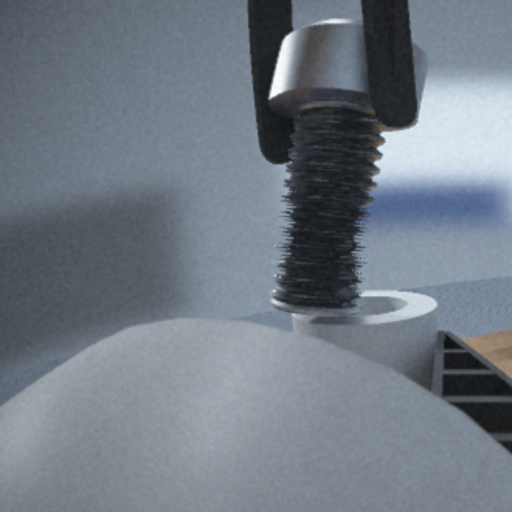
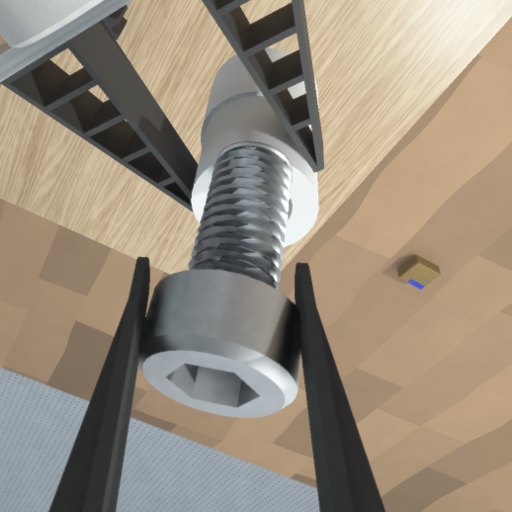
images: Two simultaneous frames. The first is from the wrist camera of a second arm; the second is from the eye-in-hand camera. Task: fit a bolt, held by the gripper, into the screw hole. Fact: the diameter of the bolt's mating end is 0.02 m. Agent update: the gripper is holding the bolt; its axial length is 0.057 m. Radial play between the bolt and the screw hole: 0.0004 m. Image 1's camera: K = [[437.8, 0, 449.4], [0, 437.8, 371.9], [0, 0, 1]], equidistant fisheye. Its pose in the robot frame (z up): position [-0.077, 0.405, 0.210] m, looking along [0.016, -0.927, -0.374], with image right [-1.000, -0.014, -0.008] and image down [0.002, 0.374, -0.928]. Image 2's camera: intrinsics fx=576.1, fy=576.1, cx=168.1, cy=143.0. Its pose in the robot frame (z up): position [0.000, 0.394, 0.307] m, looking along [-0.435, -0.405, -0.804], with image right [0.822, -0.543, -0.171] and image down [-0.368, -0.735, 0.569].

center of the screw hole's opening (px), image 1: (364, 305)
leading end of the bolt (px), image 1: (315, 308)
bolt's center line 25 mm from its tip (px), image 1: (330, 188)
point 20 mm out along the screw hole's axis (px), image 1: (360, 220)
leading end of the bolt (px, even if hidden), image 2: (254, 166)
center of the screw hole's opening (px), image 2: (253, 205)
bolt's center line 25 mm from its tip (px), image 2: (238, 247)
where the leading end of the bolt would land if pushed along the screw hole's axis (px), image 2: (254, 160)
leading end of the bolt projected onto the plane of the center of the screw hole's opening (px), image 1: (316, 320)

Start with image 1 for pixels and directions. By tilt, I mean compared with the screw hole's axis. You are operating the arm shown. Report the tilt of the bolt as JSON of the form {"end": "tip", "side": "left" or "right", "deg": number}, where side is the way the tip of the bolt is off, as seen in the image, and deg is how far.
{"end": "tip", "side": "left", "deg": 10}

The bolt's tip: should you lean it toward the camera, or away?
away

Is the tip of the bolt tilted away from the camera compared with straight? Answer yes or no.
no

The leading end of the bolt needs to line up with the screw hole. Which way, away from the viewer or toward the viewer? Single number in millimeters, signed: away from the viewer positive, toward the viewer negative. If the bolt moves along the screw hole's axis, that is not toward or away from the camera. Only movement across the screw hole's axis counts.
+10.9

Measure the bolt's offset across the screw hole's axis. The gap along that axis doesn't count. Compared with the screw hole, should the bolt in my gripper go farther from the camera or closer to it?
It should go farther from the camera.

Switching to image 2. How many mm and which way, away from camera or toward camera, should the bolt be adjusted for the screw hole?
15.4 mm away from the camera.

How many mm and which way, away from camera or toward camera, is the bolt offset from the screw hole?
15.4 mm toward the camera.
